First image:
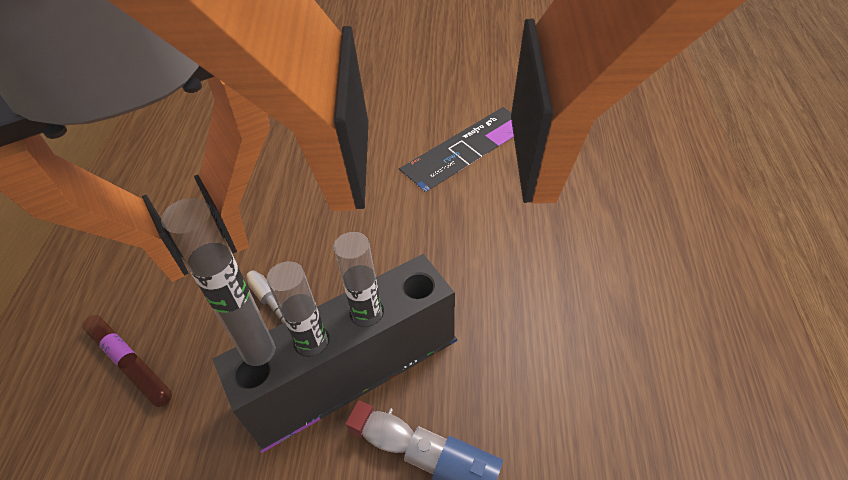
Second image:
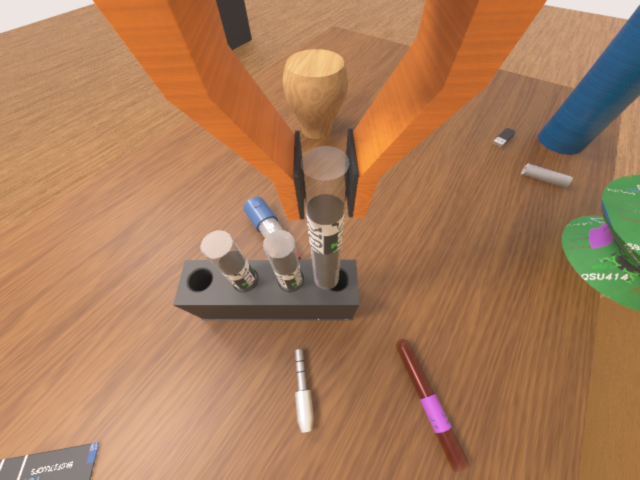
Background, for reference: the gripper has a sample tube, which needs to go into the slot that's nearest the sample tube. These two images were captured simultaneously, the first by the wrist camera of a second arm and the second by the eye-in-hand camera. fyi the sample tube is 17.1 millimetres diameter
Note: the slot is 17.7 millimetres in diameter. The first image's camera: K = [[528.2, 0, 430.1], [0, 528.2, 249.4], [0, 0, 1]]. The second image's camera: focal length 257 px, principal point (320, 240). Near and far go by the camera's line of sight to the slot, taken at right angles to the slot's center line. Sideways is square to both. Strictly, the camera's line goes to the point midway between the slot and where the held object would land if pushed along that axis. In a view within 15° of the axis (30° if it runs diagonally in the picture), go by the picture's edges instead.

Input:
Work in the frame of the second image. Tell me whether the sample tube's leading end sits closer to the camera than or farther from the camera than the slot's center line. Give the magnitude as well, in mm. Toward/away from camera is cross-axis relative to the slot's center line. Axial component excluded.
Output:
closer, 3.4 mm
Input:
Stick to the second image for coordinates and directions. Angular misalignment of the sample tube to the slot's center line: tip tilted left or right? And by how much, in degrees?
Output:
right, 1 deg
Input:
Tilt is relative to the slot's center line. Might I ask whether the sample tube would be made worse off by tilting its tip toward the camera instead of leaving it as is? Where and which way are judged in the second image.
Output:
Yes
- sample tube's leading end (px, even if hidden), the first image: (259, 351)
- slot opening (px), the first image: (251, 371)
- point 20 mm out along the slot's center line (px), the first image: (240, 352)
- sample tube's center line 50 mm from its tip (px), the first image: (231, 299)
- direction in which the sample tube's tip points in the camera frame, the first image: [-0.01, 0.62, 0.79]
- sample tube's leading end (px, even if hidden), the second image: (326, 278)
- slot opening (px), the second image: (336, 279)
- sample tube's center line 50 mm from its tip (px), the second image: (325, 242)
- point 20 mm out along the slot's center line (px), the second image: (337, 269)
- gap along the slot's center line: 9.5 mm
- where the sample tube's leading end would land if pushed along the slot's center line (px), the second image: (326, 282)
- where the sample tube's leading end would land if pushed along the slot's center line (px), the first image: (264, 360)
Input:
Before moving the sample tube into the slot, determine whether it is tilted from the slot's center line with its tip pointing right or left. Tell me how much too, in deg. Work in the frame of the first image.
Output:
left, 1 deg
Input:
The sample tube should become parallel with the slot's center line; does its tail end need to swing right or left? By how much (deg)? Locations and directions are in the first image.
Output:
left, 1 deg
